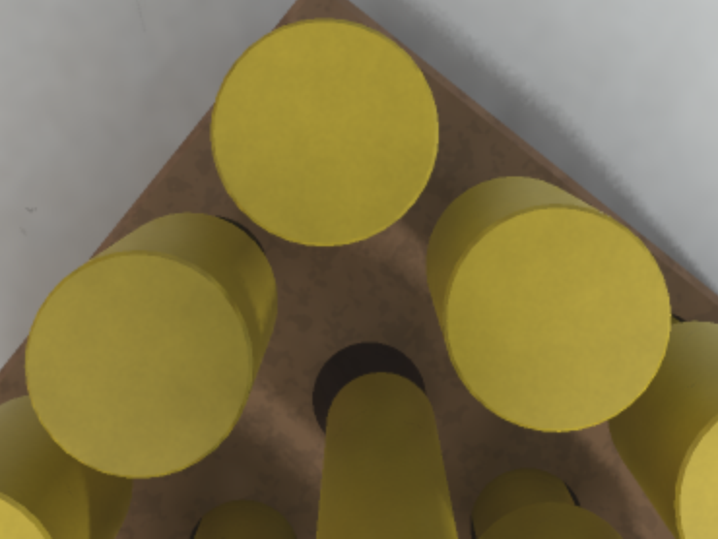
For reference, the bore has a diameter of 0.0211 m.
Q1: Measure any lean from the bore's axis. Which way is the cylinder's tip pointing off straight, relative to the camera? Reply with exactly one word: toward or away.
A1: toward
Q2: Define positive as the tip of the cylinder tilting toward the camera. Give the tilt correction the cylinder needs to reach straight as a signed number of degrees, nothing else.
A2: -2.5
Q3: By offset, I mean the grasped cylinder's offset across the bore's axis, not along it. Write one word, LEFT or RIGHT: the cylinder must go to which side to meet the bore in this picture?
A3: LEFT
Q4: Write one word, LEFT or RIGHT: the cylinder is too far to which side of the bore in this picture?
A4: RIGHT
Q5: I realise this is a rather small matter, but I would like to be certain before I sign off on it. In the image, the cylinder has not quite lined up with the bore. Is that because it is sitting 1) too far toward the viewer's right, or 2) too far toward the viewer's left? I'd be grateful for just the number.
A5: 1
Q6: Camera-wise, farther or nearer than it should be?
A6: Farther
